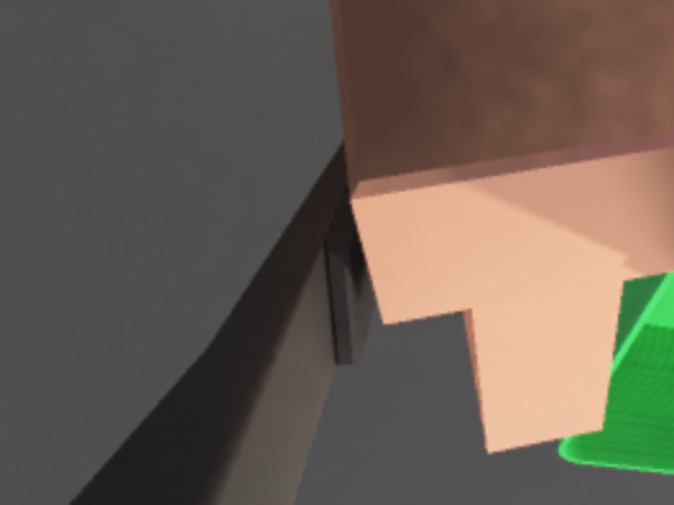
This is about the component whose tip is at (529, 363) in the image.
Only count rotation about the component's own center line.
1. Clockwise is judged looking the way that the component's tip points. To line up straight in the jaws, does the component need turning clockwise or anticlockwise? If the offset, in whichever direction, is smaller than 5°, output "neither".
clockwise

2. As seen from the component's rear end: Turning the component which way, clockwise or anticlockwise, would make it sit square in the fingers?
clockwise
